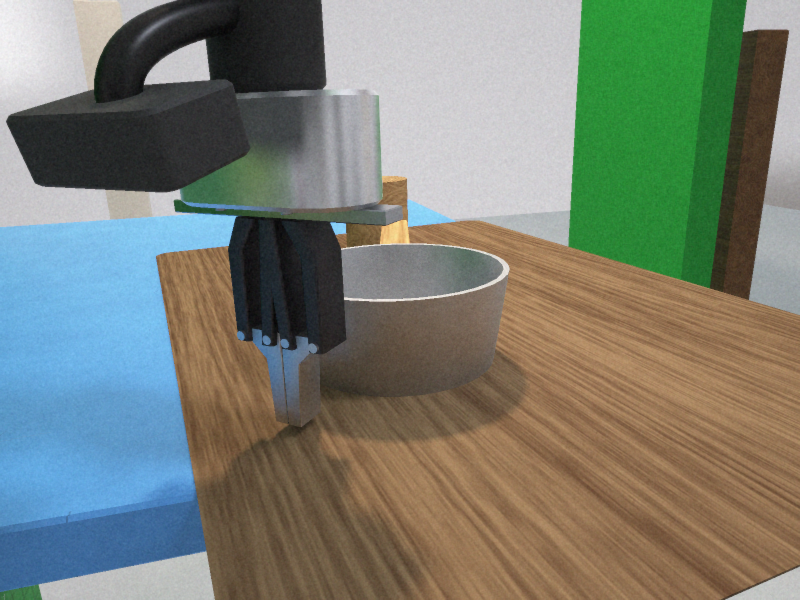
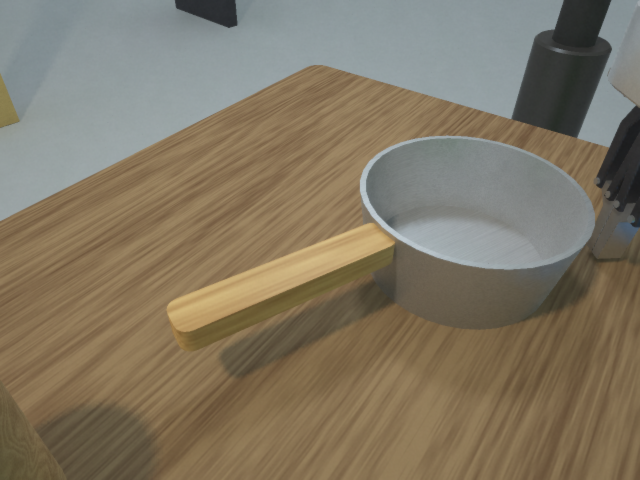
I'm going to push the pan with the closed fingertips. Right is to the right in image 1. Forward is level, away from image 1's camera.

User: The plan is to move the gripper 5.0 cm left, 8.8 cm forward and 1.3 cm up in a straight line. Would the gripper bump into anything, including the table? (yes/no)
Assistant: yes
